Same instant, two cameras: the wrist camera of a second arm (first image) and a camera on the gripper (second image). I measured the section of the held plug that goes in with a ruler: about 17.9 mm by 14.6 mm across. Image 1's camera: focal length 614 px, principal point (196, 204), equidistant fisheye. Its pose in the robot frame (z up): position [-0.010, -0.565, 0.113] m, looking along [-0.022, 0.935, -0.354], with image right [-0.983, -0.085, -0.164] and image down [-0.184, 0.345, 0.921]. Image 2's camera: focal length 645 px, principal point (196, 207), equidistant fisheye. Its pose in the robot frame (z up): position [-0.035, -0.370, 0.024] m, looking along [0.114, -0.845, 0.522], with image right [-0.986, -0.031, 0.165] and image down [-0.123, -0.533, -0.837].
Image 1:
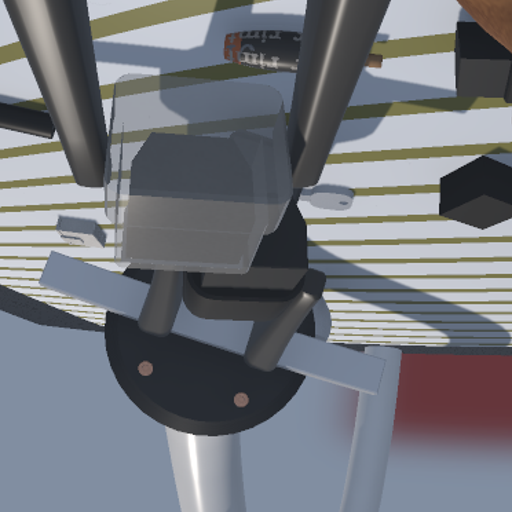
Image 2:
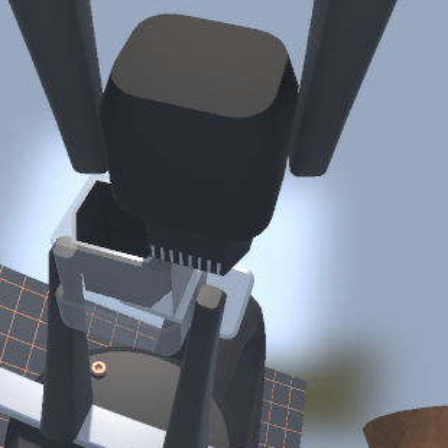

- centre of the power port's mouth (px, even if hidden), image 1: (183, 221)
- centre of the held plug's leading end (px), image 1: (258, 228)
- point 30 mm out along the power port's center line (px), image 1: (168, 295)
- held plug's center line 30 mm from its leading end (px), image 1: (236, 277)
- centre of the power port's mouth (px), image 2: (126, 219)
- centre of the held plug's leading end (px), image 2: (199, 230)
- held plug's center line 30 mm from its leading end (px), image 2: (200, 102)
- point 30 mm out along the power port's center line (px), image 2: (113, 75)
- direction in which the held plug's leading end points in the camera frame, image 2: [0.00, 0.58, 0.82]
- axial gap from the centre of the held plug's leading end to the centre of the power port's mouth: 3.4 mm
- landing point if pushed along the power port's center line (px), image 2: (198, 244)
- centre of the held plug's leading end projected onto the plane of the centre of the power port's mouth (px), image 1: (262, 218)

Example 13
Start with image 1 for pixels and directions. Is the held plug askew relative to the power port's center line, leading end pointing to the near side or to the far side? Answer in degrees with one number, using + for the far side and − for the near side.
-10

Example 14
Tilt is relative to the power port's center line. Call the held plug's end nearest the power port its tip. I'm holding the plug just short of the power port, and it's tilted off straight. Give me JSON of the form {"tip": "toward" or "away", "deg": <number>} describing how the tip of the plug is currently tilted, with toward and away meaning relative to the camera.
{"tip": "toward", "deg": 10}

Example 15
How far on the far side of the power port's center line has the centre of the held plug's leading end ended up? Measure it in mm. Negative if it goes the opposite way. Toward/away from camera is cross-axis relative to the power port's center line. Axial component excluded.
5.3

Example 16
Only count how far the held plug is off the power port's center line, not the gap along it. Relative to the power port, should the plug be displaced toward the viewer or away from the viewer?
Toward the viewer

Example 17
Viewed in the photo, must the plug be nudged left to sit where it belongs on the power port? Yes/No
Yes

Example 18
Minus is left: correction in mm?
-12.9 mm
